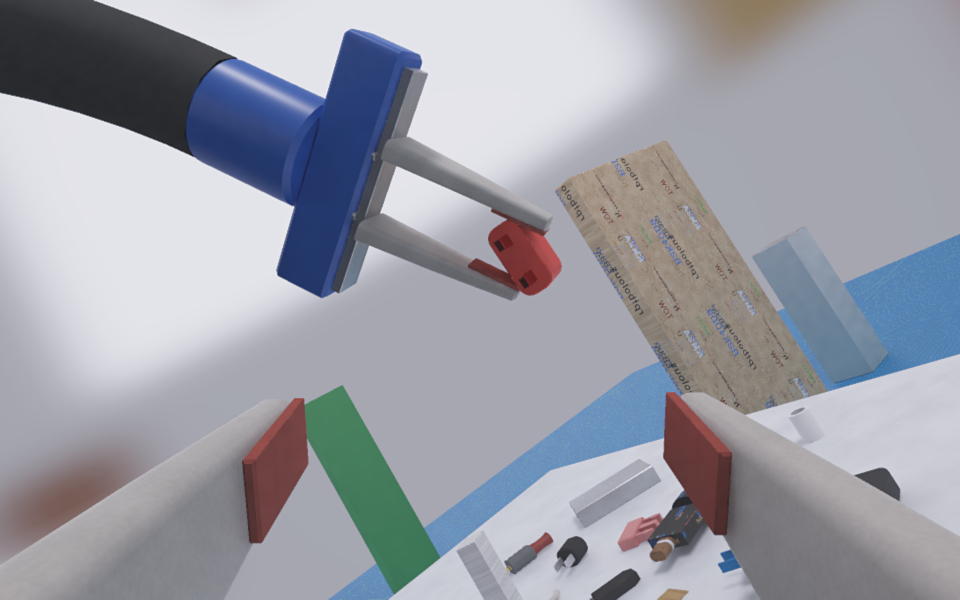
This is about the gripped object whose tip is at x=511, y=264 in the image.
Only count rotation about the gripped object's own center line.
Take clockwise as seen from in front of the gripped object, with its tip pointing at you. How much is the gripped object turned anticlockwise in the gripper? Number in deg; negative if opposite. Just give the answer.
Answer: -31.1
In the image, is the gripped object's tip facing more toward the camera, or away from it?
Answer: toward
